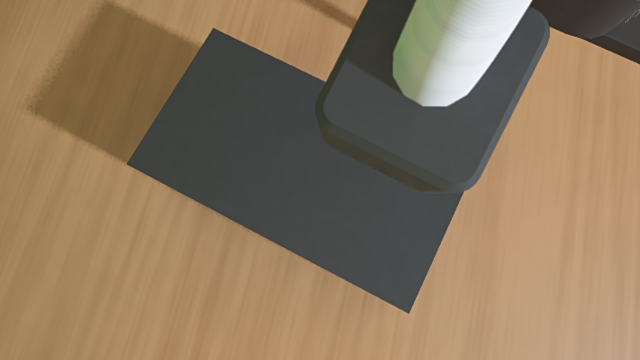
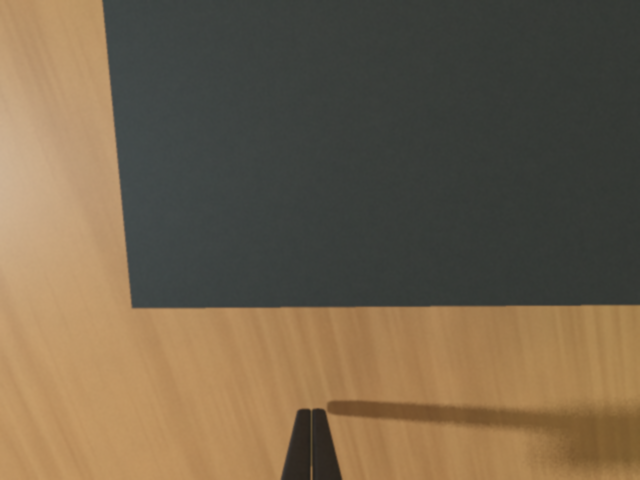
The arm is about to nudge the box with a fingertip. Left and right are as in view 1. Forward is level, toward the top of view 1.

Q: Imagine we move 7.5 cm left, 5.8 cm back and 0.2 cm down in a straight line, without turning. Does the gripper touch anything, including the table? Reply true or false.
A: true
